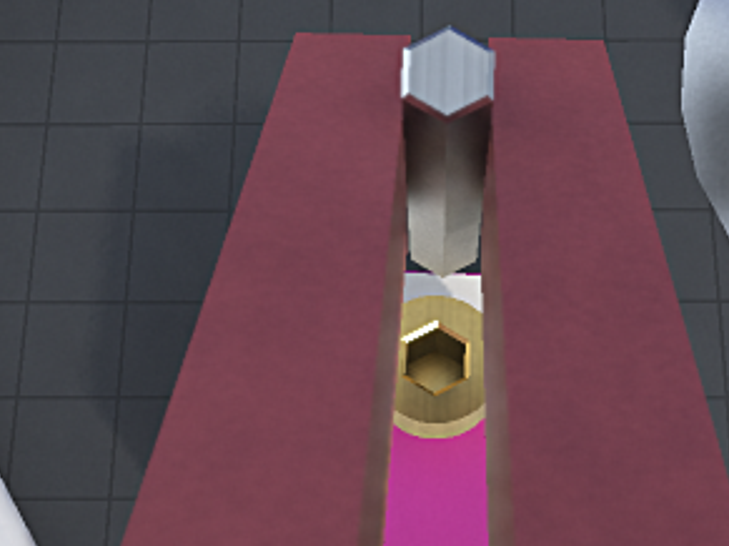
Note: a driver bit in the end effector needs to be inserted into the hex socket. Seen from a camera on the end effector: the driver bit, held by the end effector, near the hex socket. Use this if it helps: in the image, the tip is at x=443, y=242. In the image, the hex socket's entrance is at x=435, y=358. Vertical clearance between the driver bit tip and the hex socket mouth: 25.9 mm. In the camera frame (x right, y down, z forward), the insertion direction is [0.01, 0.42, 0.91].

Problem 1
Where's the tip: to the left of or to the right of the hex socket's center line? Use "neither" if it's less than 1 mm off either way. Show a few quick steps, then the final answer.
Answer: Tip at x=443, y=242, hex socket at x=435, y=358
Gap along the axis ≈ 25.9 mm
Pushed straight in, it lands at x=442, y=325
Its miss has a component of 6.0 px to the right
Scale that way ≈ 8.83 px/mm
Offset = 6.0 / 8.83 = 0.7 mm
So: neither

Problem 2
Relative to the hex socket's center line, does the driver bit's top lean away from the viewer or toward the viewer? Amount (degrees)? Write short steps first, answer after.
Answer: Tip at x=443, y=242
30 mm back along its center line: x=446, y=151
If it were straight, that would be at x=446, y=109
The difference has a component of 40.7 px toward the viewer
At about 11.03 px/mm, that's 40.7 / 11.03 = 3.7 mm
Its top leans asin(3.7 / 30) = 7° that way, so its tip points away from the viewer
So: toward, 7°

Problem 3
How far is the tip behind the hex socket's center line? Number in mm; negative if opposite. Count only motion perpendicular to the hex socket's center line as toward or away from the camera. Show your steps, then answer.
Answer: Tip at x=443, y=242, hex socket at x=435, y=358
Gap along the axis ≈ 25.9 mm
Pushed straight in, it lands at x=442, y=325
Its miss has a component of 32.8 px away from the viewer
Scale that way ≈ 8.47 px/mm
Offset = 32.8 / 8.47 = 3.9 mm
So: 3.9

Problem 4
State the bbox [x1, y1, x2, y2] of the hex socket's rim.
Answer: [405, 327, 465, 389]

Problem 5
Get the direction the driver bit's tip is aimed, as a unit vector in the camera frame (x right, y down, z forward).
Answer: [0.01, 0.31, 0.95]
